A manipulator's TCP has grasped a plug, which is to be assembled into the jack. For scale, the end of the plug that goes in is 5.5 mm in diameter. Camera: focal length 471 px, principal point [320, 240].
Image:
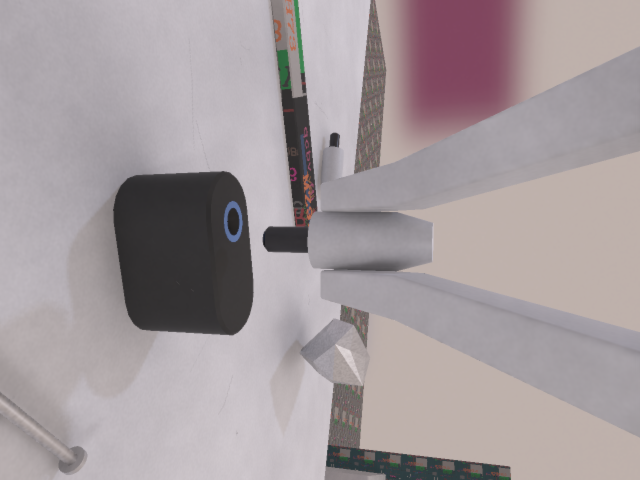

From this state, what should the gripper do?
Move the plug 4 mm up in the image and 1 mm away from the camera. Then slide it straight in.

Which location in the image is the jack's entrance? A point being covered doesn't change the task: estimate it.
[233, 221]

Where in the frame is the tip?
[266, 239]

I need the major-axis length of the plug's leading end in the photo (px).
18 px

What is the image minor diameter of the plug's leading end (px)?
7 px

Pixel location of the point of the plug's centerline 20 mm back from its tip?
[358, 241]

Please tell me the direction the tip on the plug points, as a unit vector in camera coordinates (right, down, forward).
[-0.96, -0.02, 0.26]

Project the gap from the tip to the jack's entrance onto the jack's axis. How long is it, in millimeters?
8 mm

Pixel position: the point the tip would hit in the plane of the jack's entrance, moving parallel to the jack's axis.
[232, 239]
